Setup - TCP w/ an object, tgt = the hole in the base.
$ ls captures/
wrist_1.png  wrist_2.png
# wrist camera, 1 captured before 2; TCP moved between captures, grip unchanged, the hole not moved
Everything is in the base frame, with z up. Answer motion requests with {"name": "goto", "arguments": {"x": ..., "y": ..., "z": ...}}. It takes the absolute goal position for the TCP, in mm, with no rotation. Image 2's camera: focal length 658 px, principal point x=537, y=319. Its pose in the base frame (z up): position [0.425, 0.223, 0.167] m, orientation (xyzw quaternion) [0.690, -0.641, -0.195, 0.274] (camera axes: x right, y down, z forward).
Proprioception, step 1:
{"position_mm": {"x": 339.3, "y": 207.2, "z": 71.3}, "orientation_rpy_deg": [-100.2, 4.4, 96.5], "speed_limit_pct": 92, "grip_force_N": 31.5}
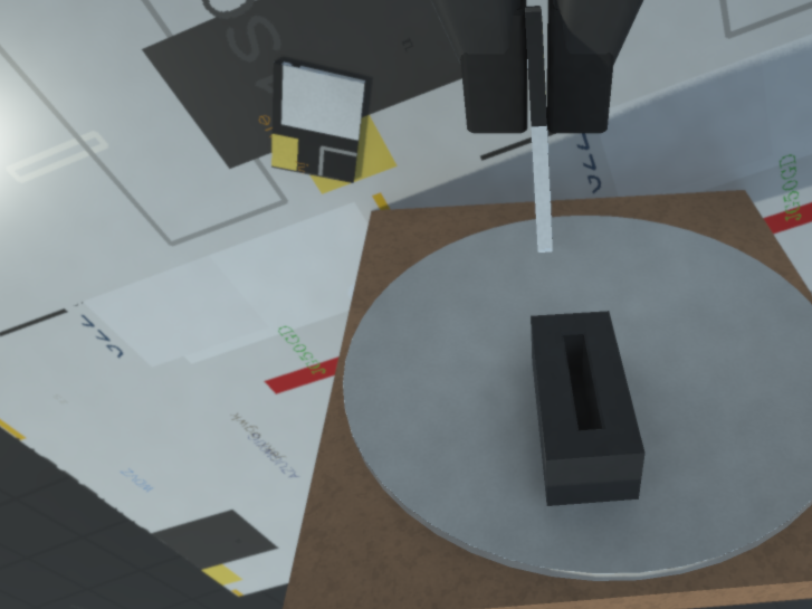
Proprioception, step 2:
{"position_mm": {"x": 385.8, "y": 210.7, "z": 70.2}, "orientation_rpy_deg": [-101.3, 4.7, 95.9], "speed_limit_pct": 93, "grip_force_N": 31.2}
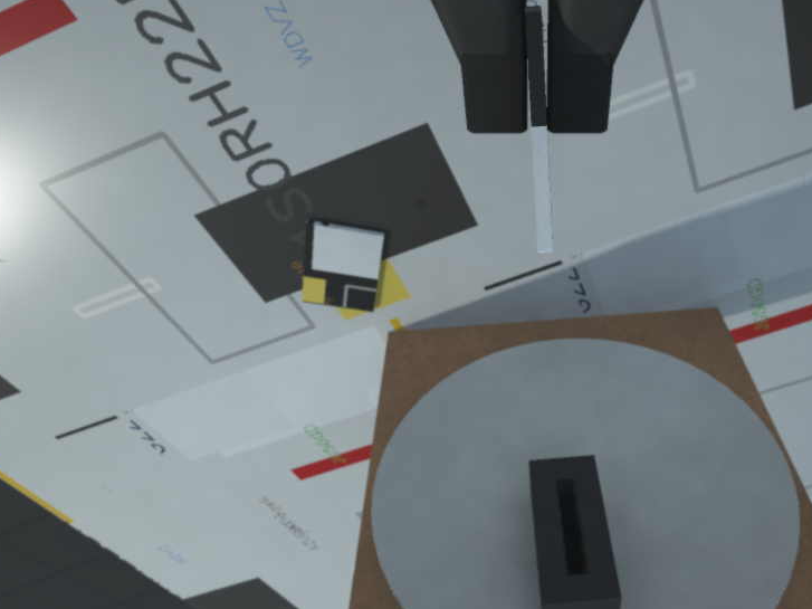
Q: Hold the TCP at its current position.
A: {"name": "goto", "arguments": {"x": 385.8, "y": 210.7, "z": 70.2}}

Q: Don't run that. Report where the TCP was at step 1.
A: {"x": 339.3, "y": 207.2, "z": 71.3}
